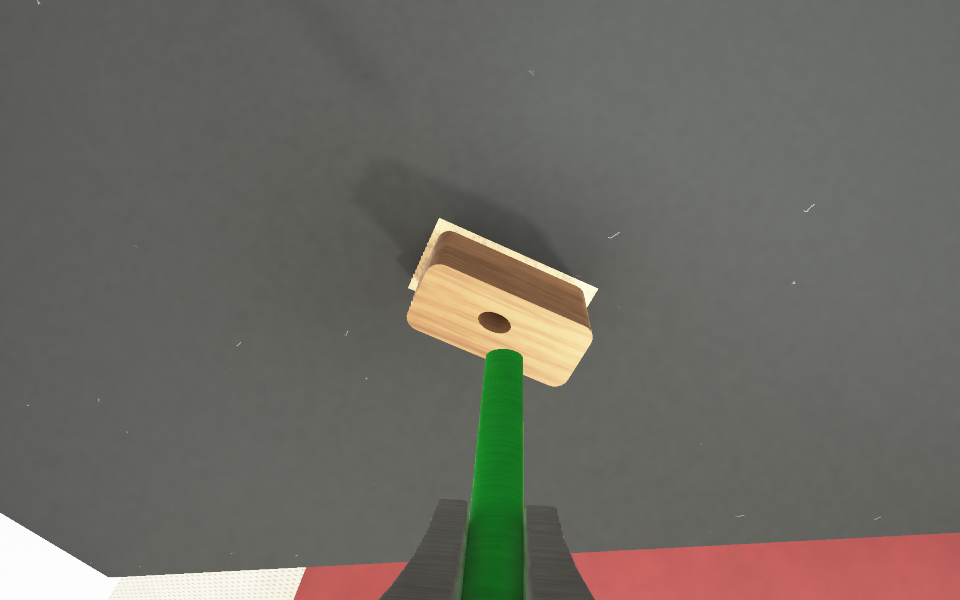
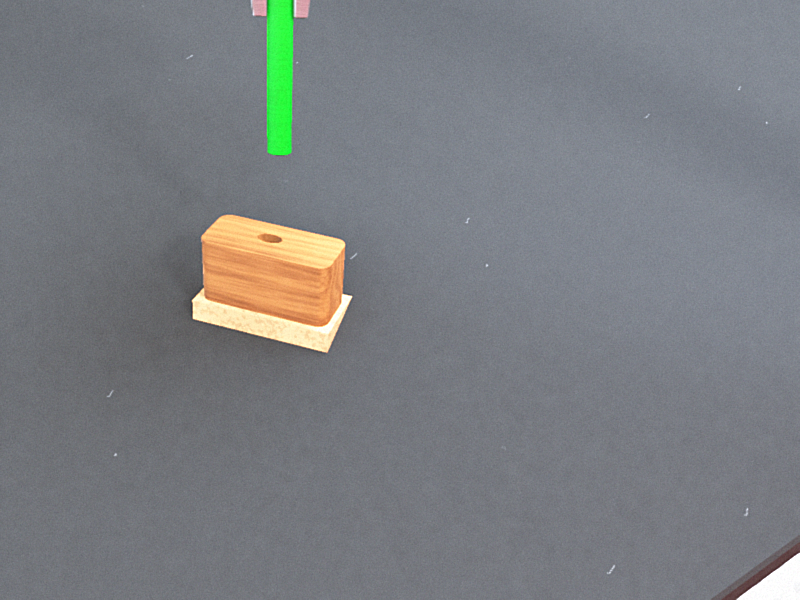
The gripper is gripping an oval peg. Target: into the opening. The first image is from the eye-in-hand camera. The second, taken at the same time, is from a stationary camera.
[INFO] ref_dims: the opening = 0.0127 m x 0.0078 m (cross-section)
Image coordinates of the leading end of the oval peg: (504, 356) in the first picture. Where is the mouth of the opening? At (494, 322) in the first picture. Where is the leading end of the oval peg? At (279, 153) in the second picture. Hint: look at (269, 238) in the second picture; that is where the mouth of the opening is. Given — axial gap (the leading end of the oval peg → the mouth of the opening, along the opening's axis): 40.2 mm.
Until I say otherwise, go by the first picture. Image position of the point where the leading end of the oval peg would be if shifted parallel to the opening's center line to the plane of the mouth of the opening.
(507, 297)

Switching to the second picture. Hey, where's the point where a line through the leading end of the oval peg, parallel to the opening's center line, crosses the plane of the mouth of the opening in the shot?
(278, 227)

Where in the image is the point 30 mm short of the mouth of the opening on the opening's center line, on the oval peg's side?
(269, 182)

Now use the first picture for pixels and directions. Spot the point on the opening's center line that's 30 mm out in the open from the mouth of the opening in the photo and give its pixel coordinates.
(490, 367)

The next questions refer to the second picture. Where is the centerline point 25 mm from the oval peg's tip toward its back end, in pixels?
(279, 102)

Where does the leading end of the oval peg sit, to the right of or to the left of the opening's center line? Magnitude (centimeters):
0.43 cm right

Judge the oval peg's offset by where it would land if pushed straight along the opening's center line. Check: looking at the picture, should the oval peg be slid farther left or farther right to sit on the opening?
Farther left

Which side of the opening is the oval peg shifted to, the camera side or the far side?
The far side, 10.6 mm.

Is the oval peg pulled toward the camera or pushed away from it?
pushed

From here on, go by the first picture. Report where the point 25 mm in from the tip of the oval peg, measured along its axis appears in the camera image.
(501, 407)

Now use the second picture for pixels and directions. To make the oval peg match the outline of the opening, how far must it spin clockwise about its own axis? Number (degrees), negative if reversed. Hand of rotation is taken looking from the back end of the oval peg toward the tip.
23

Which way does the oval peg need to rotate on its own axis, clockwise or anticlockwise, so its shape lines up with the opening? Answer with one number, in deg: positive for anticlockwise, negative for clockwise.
-23
